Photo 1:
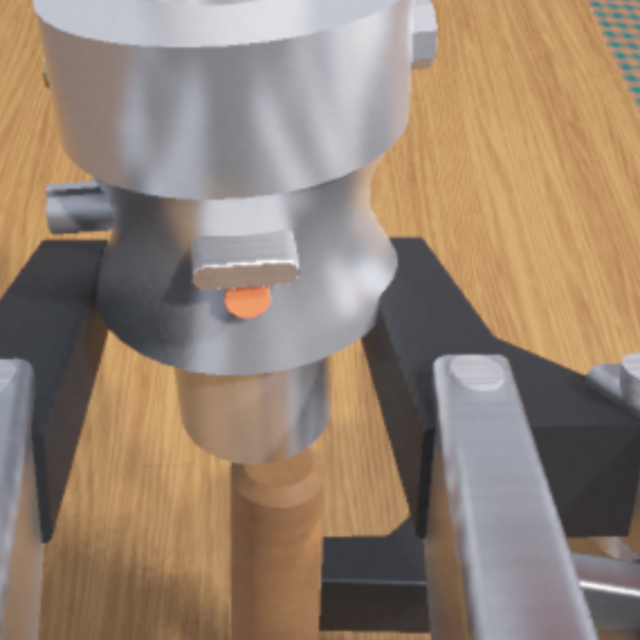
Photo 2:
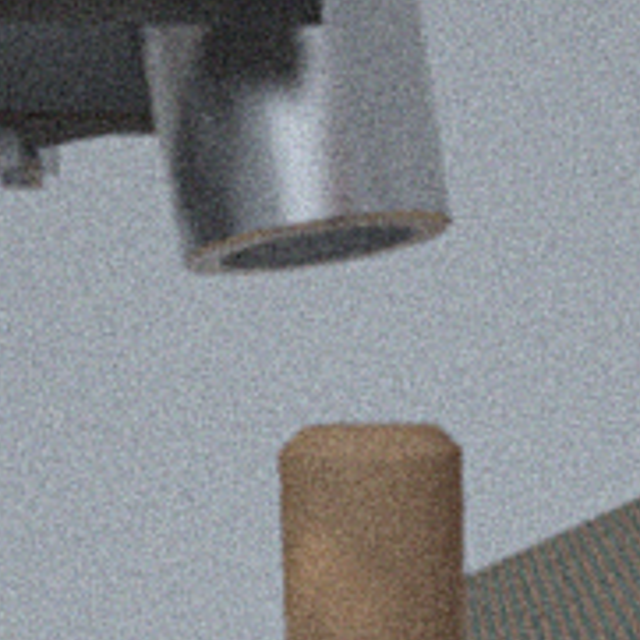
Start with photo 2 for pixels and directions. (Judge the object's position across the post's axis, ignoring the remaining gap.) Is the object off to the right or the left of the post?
It's off to the left.

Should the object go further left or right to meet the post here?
right

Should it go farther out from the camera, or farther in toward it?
Farther in toward the camera, 4 mm.

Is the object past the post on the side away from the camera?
Yes

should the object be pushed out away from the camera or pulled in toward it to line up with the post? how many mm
pulled in toward the camera, 4 mm

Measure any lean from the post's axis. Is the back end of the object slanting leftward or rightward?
It slants leftward.

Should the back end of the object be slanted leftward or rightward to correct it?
It should be slanted rightward.

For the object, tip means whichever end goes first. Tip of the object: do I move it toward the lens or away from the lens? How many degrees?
Away from the lens, 4°
